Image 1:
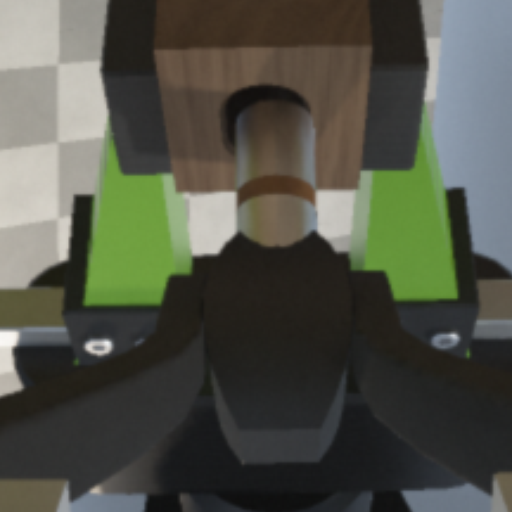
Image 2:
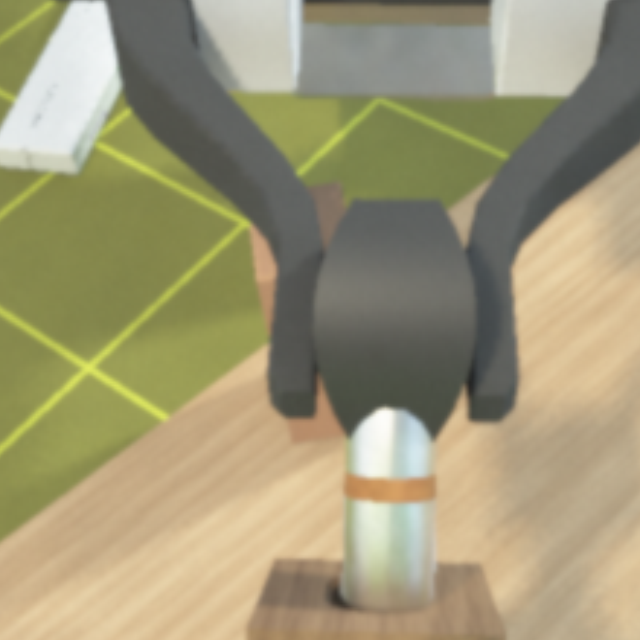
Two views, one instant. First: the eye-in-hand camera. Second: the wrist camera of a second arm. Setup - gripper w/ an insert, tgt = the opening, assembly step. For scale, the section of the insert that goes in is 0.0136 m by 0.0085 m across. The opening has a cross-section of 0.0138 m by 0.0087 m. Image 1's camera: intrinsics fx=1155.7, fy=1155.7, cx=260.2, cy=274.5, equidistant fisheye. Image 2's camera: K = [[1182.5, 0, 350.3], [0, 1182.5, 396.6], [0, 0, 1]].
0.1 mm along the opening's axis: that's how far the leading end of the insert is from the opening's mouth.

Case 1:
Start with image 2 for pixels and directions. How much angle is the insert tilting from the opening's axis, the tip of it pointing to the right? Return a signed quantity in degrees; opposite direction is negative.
0
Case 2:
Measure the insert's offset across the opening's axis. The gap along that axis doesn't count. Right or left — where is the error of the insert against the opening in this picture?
Right
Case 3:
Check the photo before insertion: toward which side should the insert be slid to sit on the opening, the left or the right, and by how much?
The left, 1.0 mm
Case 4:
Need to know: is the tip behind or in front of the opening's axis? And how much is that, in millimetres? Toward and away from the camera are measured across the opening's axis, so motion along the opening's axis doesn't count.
1.4 mm in front
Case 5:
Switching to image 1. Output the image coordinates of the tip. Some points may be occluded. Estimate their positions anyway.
(274, 134)
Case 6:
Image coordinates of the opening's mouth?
(265, 125)
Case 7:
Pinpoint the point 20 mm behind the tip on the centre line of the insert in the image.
(277, 293)
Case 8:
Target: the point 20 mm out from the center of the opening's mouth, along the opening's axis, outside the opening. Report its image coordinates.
(267, 285)
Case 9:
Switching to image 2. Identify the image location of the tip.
(387, 594)
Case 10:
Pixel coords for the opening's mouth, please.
(376, 592)
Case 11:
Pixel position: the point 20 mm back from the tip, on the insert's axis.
(392, 384)
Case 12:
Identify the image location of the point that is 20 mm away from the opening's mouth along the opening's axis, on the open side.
(381, 384)
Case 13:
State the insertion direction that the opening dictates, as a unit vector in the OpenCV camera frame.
[-0.02, 1.00, 0.08]
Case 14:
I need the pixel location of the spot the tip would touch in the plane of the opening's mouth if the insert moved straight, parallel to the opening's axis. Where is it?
(387, 596)
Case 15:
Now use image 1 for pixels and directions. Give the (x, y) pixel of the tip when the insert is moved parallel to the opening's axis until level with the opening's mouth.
(274, 132)
